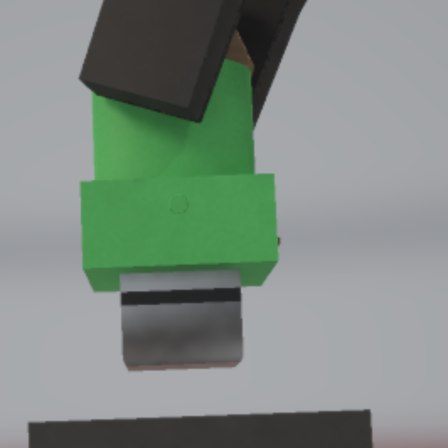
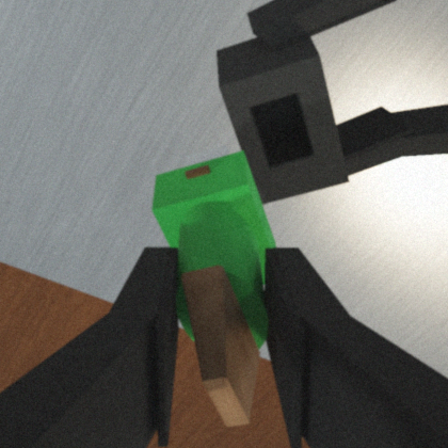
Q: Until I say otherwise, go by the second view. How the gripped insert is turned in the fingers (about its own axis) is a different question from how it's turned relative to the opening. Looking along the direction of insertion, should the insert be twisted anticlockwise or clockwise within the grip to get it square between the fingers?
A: clockwise
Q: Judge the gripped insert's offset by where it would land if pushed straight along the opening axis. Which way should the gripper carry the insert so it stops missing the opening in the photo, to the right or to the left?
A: It should carry it to the right.
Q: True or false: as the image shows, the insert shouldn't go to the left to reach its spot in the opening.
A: True
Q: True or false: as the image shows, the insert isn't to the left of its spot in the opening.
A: False
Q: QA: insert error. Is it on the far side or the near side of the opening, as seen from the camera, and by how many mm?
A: Far side, 5.0 mm
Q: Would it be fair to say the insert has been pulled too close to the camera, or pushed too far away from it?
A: pushed
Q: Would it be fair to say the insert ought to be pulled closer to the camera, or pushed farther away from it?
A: pulled
